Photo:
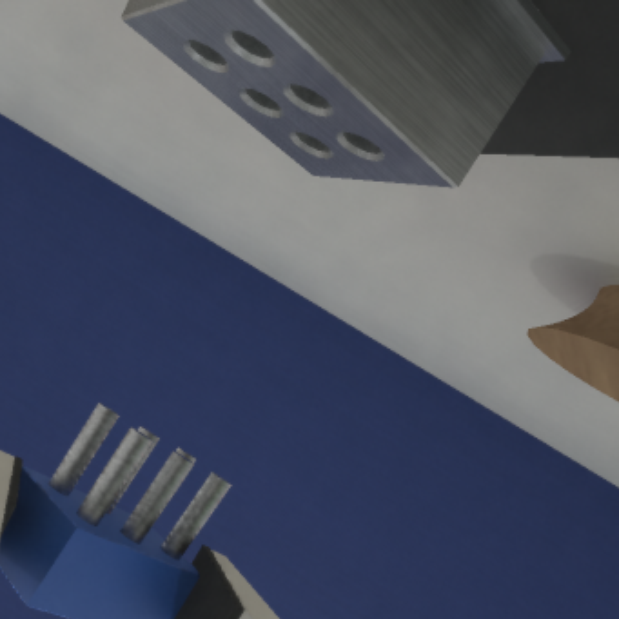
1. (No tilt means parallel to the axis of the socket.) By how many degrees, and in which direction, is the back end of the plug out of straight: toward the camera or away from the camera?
2°, toward the camera

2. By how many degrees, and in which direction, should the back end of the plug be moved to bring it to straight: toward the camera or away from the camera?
2°, away from the camera

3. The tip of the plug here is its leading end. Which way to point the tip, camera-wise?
Toward the camera.

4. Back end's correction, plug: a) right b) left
a

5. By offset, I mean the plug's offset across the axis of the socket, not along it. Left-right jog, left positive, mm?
11.8 mm

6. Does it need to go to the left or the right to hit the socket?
left

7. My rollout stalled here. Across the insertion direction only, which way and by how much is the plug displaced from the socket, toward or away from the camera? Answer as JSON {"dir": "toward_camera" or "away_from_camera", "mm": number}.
{"dir": "away_from_camera", "mm": 19.0}

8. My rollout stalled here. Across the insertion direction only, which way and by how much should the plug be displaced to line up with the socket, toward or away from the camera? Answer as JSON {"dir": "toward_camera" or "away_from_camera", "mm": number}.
{"dir": "toward_camera", "mm": 19.0}

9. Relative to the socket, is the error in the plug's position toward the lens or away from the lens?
Away from the lens
